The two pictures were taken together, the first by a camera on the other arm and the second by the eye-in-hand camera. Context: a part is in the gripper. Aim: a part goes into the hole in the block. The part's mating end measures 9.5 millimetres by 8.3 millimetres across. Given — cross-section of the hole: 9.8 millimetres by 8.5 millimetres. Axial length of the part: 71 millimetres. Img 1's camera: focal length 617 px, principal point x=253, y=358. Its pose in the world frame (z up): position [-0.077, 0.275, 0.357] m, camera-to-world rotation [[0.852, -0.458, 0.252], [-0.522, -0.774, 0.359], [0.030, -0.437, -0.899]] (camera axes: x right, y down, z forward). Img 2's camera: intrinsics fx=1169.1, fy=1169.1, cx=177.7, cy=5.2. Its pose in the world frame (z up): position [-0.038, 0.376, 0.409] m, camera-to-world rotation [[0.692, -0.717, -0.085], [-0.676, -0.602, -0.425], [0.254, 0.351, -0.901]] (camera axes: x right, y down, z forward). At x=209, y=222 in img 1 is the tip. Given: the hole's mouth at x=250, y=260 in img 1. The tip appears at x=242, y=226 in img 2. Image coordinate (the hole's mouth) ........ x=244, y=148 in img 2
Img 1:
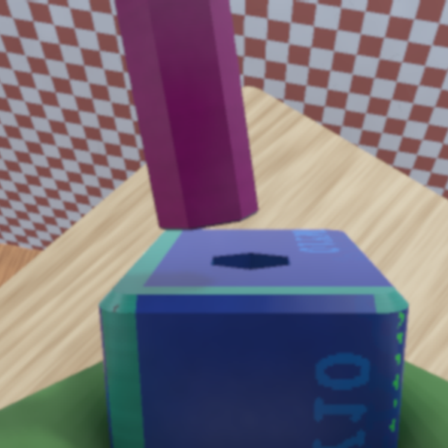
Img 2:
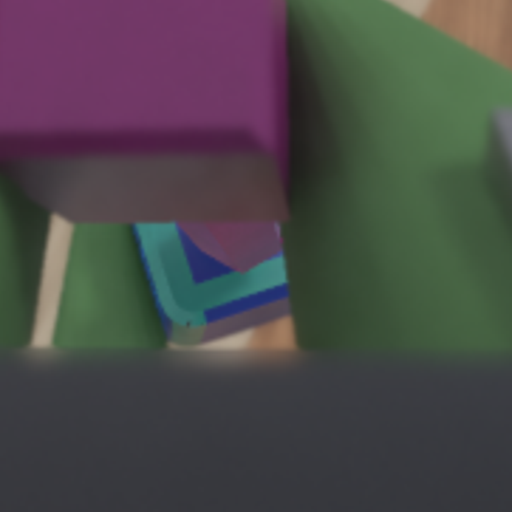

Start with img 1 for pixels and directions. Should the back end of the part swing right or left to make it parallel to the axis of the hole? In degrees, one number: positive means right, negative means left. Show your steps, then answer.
Tip at x=209, y=222
10 mm back along its center line: x=190, y=107
If it were straight, that would be at x=207, y=106
The difference has a component of 16.6 px left
At about 11.45 px/mm, that's 16.6 / 11.45 = 1.4 mm
Its back end leans asin(1.4 / 10) = 8° that way, so its tip points right
=> 8
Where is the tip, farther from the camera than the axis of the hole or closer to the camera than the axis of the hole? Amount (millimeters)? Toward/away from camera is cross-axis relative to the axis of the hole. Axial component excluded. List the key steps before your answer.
Img 1: tip at x=209, y=222, hole at x=250, y=260
Img 2: tip at x=242, y=226, hole at x=244, y=148
Let g be the gap along the axis, d the offset away from img 1's camera, and s the offset to the right in img 1
s ≈ -4.0 mm
In img 1 it looks 3.5 mm out along the axis: 0.98 g + 0.19 d + 0.01 s = 3.5
In img 2 it looks -7.8 mm out along the axis: 0.25 g + 0.78 d + 0.57 s = -7.8
Solving: g = 5.3 mm, d = -8.8 mm
=> closer, 8.8 mm
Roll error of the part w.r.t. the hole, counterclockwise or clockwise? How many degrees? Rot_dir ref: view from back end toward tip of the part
clockwise, 19°
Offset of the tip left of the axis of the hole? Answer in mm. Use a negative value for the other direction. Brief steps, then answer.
Tip at x=209, y=222, hole at x=250, y=260
Gap along the axis ≈ 5.3 mm
Pushed straight in, it lands at x=211, y=278
Its miss has a component of 39.4 px left
Scale that way ≈ 9.74 px/mm
Offset = 39.4 / 9.74 = 4.0 mm
=> 4.0
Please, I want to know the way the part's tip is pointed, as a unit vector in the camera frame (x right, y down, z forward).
[0.15, 0.93, 0.33]
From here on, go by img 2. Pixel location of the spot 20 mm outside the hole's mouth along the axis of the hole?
x=258, y=96
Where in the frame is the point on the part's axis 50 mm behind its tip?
x=180, y=114
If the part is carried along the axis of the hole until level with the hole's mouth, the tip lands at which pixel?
x=238, y=236
